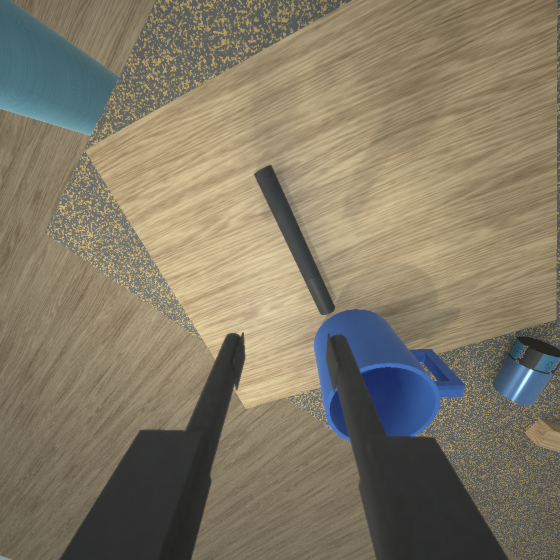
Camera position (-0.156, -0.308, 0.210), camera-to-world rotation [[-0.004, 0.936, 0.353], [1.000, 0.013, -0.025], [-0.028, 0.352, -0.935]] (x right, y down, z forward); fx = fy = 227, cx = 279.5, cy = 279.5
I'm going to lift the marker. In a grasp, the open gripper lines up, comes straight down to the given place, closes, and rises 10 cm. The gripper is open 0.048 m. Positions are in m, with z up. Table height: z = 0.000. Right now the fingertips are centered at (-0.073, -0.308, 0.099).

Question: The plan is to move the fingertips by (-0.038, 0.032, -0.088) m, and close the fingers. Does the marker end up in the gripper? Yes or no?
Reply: No

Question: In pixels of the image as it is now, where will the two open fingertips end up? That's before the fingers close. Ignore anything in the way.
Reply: (295, 248) and (350, 248)

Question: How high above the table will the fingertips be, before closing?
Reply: 0.010 m

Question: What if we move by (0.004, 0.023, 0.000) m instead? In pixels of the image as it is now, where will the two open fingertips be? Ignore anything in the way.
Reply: (284, 352) and (366, 353)

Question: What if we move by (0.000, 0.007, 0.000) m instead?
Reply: (256, 345) and (338, 346)
